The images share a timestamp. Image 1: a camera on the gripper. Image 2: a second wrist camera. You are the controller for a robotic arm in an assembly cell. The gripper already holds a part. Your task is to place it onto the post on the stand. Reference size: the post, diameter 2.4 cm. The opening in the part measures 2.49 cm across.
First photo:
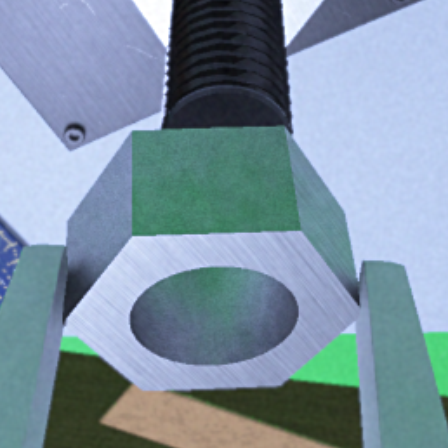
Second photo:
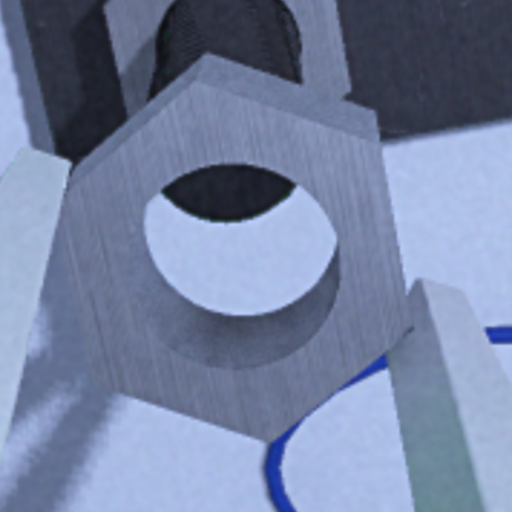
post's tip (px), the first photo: (226, 142)
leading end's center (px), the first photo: (206, 214)
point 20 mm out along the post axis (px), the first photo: (225, 220)
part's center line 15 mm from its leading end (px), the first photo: (212, 290)
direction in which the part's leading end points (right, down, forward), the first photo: [-0.03, -0.76, 0.65]
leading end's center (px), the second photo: (241, 222)
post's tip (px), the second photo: (225, 147)
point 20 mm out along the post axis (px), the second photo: (224, 197)
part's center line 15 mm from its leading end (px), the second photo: (235, 255)
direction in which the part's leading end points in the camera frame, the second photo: [0.06, -0.22, 0.97]
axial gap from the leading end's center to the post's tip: 21 mm
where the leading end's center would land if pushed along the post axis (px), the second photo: (241, 168)
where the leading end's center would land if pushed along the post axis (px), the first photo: (209, 132)
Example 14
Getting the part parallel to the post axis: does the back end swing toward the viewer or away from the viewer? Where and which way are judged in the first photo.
toward
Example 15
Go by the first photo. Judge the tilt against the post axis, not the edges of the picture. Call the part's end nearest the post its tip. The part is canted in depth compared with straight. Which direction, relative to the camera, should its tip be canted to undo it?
Away from the camera
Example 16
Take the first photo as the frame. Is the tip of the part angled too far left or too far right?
Too far left
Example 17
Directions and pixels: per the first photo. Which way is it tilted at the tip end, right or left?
left
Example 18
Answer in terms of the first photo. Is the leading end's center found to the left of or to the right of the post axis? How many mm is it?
3 mm left
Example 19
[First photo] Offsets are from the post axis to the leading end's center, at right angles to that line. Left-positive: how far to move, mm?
-3 mm
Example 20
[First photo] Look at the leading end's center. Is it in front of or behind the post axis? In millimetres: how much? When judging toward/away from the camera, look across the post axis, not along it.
2 mm in front
